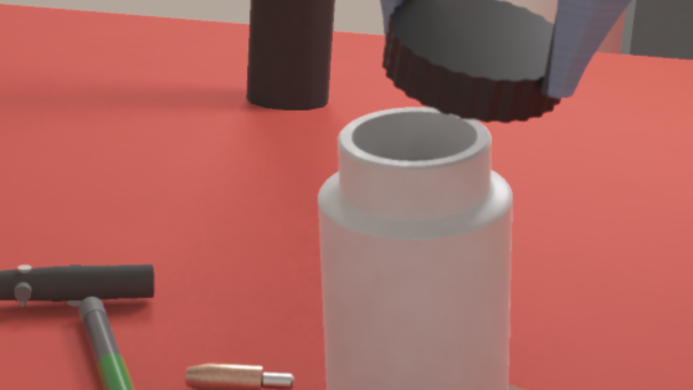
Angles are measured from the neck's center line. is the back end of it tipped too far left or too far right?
right
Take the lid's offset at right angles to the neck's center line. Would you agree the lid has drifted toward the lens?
Yes
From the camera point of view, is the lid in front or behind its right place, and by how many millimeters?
In front, 12.0 mm
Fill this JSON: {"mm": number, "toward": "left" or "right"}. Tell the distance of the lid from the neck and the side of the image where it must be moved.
{"mm": 16.6, "toward": "left"}
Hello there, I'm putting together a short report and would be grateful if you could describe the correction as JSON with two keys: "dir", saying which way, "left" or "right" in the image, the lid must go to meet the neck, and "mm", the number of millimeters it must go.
{"dir": "left", "mm": 16.6}
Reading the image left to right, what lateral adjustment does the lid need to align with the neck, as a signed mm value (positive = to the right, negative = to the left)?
-16.6 mm
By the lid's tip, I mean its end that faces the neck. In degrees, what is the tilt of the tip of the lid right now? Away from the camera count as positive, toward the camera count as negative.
+7°
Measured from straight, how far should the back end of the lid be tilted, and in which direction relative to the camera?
7°, away from the camera
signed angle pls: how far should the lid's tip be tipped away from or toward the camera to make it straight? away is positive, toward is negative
-7°
